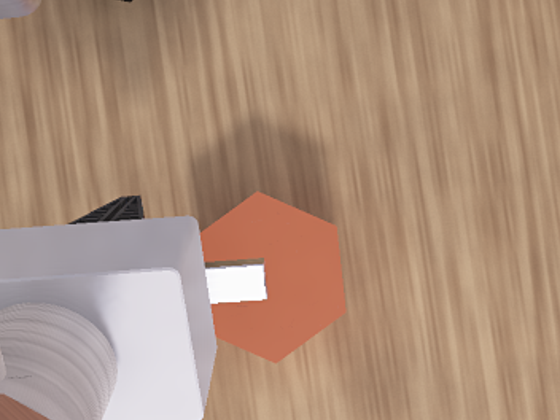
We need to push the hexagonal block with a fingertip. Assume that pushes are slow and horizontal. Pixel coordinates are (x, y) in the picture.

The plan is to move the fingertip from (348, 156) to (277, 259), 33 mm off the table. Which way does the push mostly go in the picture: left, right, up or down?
down

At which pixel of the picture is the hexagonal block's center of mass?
(269, 277)

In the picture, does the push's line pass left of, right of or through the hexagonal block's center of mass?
Through it

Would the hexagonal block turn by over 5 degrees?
No.
